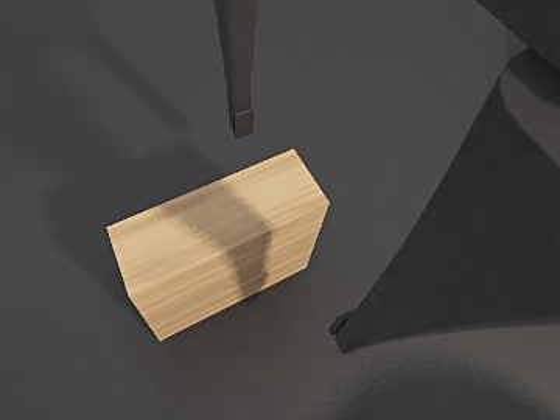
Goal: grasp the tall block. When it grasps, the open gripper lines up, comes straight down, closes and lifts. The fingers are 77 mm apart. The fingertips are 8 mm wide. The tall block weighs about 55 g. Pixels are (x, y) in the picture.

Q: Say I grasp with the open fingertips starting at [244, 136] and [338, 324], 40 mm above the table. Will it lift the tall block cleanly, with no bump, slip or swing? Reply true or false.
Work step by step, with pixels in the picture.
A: Way in: clear.
The fingers overlap it by 21 mm from their tips.
Width at the pads: 22 mm
Once gripped, the pads press on it head-on.
Weight: about 55 g
Center of mass: [222, 250], 24 mm horizontally from the middle of where it's gripped
The pads can hold that.
Answer: true
